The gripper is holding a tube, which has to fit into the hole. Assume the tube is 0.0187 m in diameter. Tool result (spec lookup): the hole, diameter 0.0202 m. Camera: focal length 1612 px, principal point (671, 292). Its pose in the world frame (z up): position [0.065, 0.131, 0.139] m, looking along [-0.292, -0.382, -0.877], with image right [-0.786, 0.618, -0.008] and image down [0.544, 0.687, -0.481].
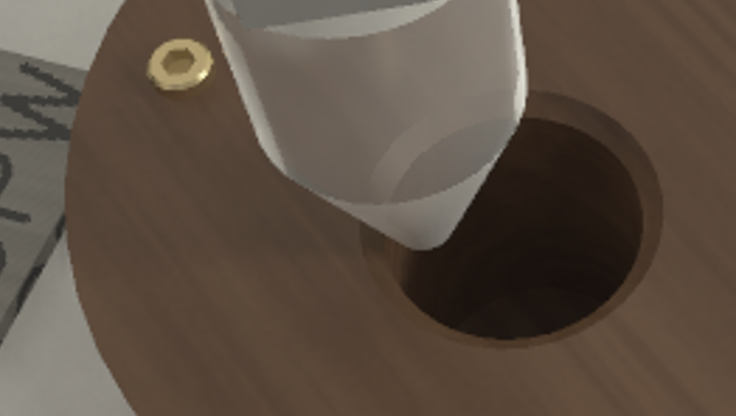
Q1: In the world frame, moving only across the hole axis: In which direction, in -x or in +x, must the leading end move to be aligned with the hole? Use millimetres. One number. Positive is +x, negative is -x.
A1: -5.9

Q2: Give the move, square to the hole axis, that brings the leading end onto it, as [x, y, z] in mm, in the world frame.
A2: [-5.9, 3.3, 0.0]

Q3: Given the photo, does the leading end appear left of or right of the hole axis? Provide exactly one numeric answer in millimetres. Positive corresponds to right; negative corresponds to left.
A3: -6.7

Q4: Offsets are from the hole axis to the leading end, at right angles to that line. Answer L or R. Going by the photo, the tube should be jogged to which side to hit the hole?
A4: R

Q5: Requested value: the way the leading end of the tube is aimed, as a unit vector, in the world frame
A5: [0.02, 0.02, -1.00]

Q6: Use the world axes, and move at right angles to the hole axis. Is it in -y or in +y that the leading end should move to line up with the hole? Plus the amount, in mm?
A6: +y, 3.3 mm

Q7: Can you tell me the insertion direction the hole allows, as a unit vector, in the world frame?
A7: [0.00, 0.00, -1.00]
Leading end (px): (423, 224)
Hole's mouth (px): (511, 213)
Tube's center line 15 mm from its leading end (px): (393, 105)
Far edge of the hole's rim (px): (486, 109)
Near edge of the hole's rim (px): (539, 326)
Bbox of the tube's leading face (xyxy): [393, 198, 454, 250]
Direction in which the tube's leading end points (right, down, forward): [0.01, 0.51, 0.86]

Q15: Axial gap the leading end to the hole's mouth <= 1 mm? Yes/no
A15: Yes
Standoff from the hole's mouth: 0.2 mm
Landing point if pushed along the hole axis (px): (424, 225)
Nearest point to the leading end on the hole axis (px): (511, 212)
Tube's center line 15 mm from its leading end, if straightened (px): (392, 110)
